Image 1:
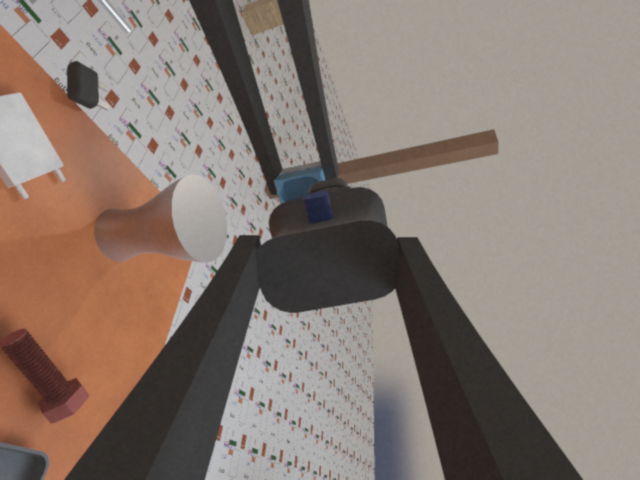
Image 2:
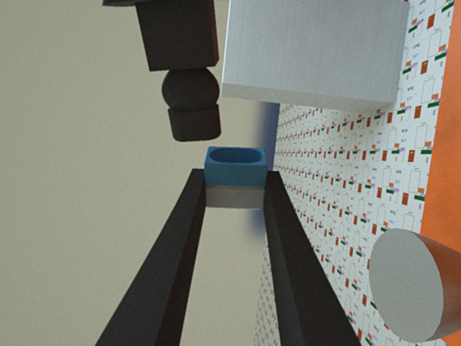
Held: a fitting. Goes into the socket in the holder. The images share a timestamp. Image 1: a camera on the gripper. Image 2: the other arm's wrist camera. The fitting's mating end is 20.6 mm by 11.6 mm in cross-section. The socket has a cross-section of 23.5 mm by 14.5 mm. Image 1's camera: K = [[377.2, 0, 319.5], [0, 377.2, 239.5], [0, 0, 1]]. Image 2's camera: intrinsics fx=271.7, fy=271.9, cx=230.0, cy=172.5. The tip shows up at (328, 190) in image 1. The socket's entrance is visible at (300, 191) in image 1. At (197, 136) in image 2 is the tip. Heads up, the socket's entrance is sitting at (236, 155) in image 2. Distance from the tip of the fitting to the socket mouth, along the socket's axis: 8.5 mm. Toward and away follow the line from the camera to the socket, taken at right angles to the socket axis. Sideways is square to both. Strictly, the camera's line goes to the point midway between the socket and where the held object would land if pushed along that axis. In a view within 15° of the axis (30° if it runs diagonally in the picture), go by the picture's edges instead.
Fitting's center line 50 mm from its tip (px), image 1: (328, 229)
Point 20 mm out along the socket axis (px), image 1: (294, 204)
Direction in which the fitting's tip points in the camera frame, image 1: [0.02, -0.43, 0.90]
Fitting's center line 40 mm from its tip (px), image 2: (181, 29)
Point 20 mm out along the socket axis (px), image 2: (237, 110)
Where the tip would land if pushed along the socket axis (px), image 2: (198, 154)
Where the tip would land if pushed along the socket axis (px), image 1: (330, 184)

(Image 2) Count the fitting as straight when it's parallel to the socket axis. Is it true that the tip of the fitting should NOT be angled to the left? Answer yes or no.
no

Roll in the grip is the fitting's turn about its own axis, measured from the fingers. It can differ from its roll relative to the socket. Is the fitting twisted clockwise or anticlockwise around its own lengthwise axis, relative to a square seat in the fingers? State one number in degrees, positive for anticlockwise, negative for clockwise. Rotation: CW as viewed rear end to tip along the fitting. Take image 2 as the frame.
13

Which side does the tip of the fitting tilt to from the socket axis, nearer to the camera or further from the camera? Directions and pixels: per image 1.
Further

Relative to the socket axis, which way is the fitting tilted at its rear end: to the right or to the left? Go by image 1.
Right

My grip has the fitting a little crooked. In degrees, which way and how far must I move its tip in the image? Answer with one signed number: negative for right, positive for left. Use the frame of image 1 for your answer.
-5°
